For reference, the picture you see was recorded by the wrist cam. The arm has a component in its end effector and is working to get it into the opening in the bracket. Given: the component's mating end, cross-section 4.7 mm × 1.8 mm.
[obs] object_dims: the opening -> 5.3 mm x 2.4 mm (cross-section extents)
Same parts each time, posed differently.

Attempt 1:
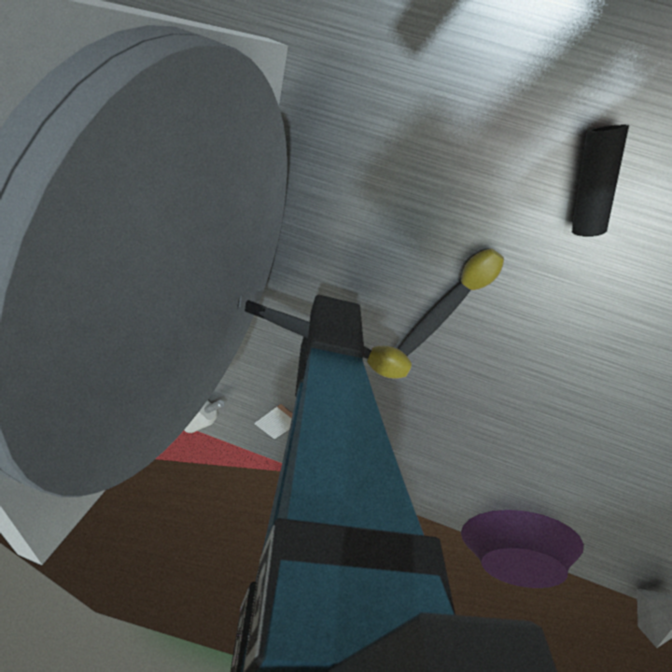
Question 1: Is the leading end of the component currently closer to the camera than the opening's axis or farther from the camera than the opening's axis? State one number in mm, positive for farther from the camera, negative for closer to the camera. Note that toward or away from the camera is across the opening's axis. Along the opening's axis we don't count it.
0
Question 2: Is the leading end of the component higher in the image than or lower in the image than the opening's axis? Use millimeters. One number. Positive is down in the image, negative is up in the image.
0
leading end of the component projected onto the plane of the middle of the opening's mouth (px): [239, 302]
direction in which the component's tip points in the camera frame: [-0.93, -0.37, 0.03]

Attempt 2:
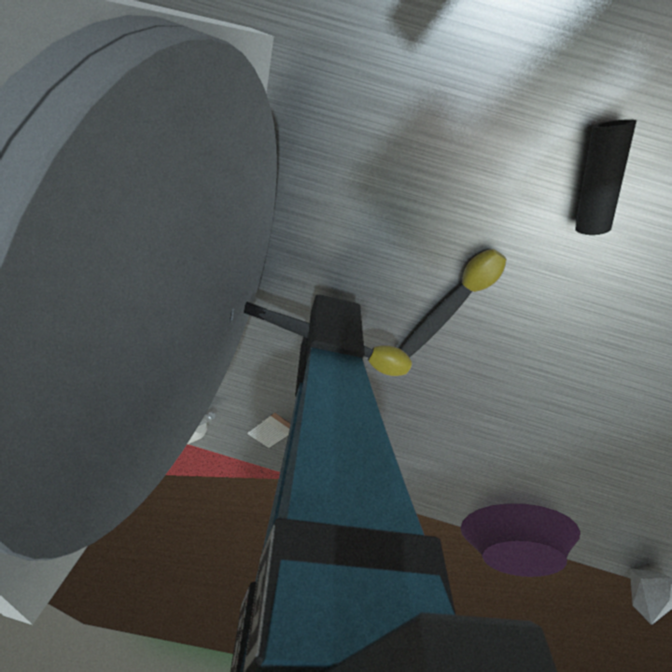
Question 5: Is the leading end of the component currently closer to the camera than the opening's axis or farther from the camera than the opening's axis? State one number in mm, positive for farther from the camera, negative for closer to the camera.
5
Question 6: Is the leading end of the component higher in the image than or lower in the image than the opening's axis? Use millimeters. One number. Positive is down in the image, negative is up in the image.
-4
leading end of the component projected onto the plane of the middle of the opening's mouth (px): [239, 305]
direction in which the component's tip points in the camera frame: [-0.93, -0.35, -0.09]
